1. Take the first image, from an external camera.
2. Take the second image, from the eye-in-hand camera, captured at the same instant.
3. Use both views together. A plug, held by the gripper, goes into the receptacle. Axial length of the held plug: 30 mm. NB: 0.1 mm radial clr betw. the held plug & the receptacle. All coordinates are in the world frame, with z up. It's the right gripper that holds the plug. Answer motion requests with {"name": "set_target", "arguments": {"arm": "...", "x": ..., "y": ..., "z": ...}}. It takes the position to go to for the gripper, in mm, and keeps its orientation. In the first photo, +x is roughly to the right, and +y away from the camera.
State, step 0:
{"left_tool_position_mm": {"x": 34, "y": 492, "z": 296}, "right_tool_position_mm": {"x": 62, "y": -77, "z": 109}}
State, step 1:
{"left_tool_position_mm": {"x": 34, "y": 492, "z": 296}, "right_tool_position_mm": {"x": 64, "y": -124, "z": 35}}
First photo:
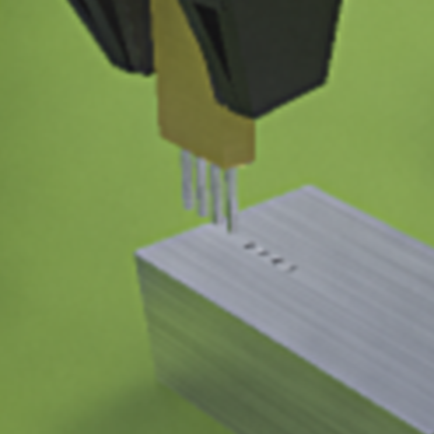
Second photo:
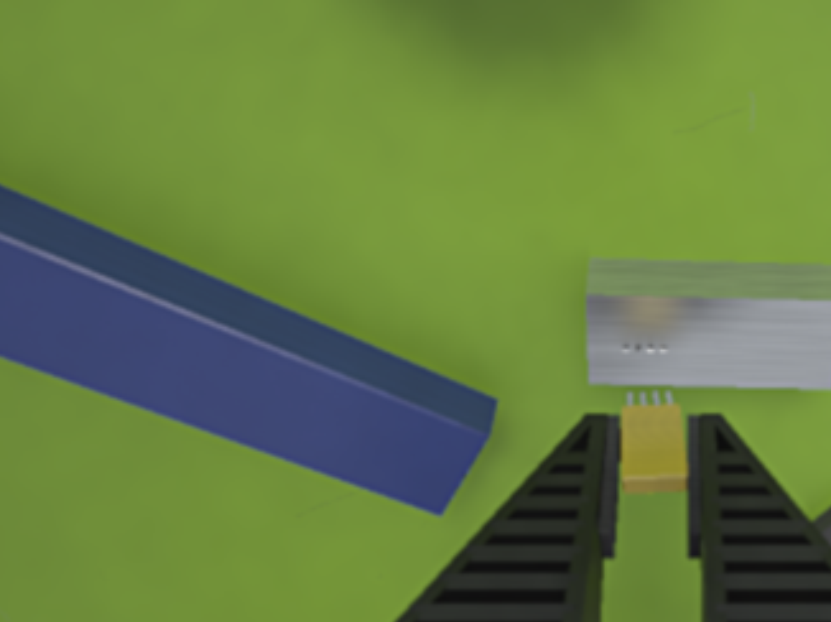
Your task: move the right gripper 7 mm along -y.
{"name": "set_target", "arguments": {"arm": "right", "x": 64, "y": -131, "z": 35}}

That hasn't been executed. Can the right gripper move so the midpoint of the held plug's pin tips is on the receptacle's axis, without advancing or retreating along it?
{"name": "set_target", "arguments": {"arm": "right", "x": 69, "y": -120, "z": 35}}

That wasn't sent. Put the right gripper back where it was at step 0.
{"name": "set_target", "arguments": {"arm": "right", "x": 62, "y": -77, "z": 109}}
